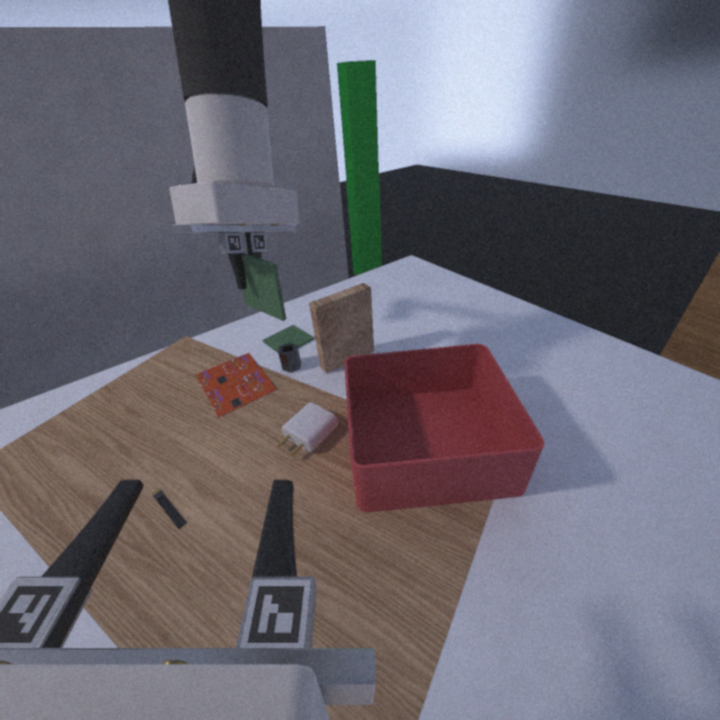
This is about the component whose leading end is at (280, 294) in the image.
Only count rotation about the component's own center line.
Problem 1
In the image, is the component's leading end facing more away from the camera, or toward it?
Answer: Toward
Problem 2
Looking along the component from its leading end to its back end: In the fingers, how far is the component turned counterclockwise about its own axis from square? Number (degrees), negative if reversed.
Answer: 15
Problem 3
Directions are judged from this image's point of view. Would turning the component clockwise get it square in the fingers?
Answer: Yes
